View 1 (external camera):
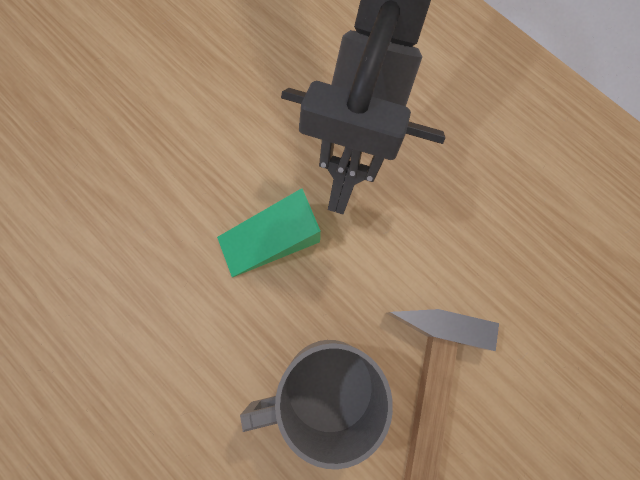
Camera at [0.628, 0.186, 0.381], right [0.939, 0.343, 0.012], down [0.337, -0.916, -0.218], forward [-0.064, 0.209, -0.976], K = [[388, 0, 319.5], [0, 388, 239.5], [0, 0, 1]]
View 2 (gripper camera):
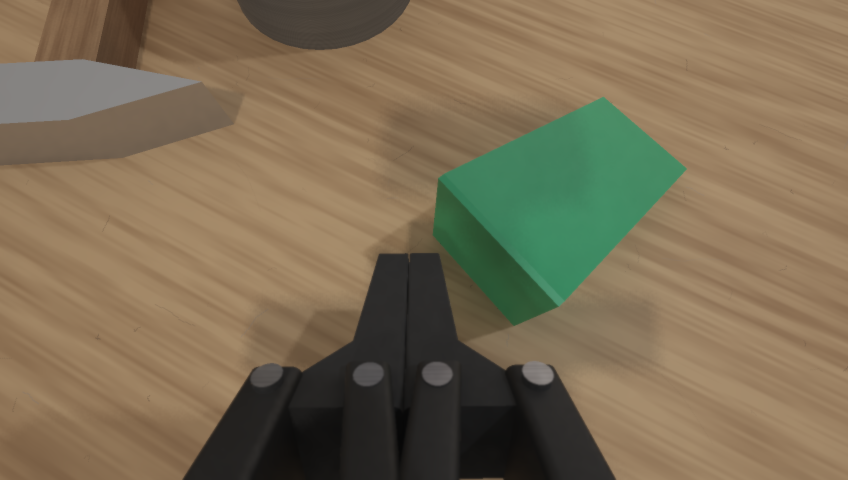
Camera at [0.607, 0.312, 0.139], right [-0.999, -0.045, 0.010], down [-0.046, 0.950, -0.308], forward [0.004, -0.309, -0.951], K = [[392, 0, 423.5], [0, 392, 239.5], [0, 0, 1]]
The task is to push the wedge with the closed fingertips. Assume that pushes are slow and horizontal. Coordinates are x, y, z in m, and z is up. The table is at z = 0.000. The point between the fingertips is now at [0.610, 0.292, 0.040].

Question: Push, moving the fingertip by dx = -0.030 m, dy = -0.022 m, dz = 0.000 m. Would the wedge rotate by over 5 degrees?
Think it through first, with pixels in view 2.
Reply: The push goes from [409, 284] to [522, 208].
In view 2, it goes mostly right.
The center of mass is at [549, 208]. Projected to the push's height, it's at [576, 174].
The push's line passes through the center of mass.
Pushing right, through the center of mass, slides it with almost no turn.
Answer: No
